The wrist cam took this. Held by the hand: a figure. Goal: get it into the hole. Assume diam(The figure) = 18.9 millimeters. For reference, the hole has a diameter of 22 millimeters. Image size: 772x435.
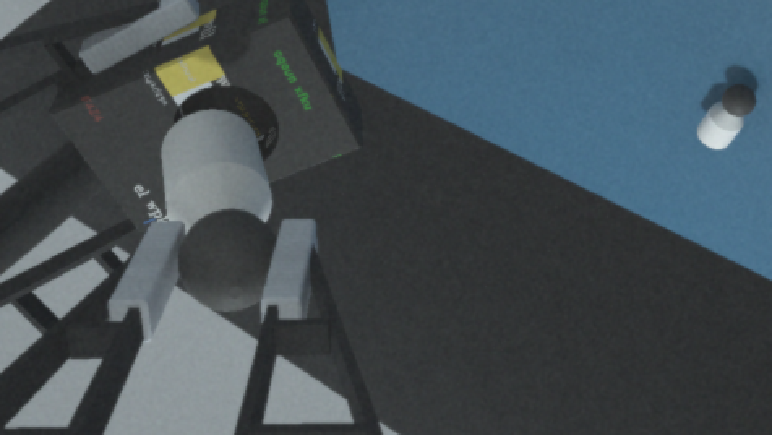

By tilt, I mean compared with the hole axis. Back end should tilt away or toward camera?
away
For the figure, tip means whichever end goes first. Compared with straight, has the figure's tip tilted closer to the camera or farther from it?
Farther from the camera.
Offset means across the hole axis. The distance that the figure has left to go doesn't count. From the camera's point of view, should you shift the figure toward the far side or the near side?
The far side
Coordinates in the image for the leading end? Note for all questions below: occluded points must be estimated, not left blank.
(210, 149)
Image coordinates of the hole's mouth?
(226, 130)
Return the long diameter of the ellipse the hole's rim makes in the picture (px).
107 px
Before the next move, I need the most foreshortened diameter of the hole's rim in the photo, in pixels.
87 px
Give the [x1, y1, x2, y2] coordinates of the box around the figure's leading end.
[164, 110, 255, 187]
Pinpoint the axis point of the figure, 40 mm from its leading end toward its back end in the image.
(233, 279)
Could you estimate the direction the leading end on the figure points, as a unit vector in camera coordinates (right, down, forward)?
[-0.27, -0.48, 0.84]
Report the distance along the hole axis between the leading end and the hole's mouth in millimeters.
10.2 mm
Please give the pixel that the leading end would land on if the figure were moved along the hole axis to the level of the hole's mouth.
(215, 121)
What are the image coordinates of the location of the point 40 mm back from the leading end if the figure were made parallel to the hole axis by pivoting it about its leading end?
(184, 290)
